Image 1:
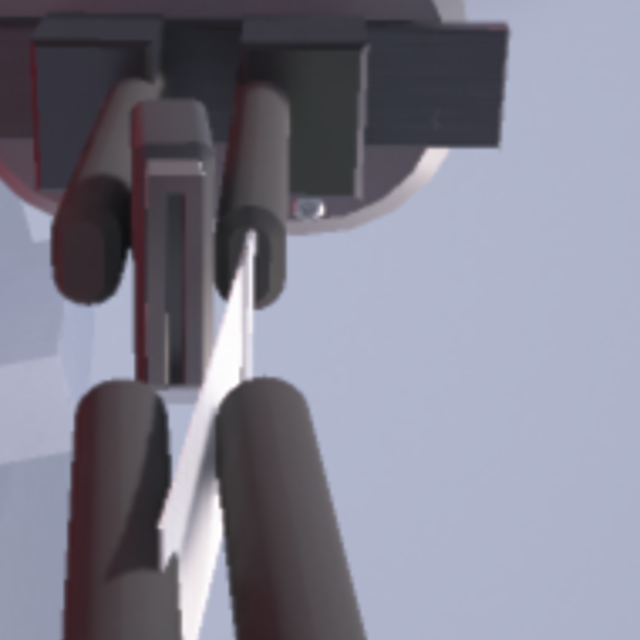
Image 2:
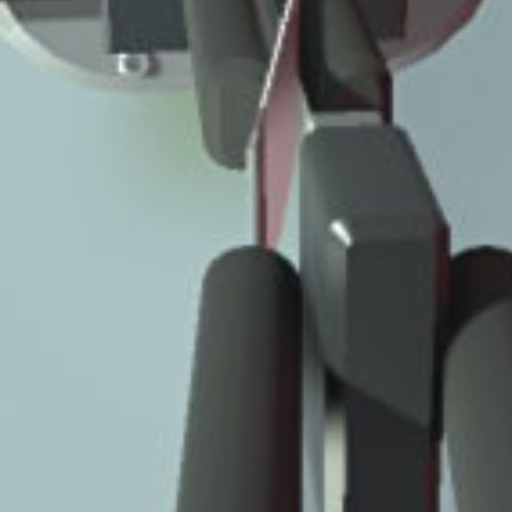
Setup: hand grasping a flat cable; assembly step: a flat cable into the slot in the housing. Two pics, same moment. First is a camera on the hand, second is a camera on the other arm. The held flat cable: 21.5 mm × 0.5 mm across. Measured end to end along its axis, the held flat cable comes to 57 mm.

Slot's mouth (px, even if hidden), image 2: (343, 254)
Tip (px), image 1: (249, 325)
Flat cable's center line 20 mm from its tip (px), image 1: (225, 414)
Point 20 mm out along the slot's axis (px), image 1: (183, 377)
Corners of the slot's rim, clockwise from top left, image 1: (166, 194), (183, 194), (183, 386), (168, 386)
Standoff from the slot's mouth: 4.1 mm
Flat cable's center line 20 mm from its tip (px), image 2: (273, 166)
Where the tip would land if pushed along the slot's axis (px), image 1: (246, 309)
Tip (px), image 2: (252, 258)
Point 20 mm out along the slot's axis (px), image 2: (315, 161)
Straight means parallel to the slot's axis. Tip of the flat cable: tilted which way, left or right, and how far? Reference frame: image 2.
11° to the left
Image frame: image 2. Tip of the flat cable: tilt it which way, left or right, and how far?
11° to the right
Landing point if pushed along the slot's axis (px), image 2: (256, 280)
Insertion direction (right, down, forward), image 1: [-0.01, -0.37, 0.93]
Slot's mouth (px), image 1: (175, 293)
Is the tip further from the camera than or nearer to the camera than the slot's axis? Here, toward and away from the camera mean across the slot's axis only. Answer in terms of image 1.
Further
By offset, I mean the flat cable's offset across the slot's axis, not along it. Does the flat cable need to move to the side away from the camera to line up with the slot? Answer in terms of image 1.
No
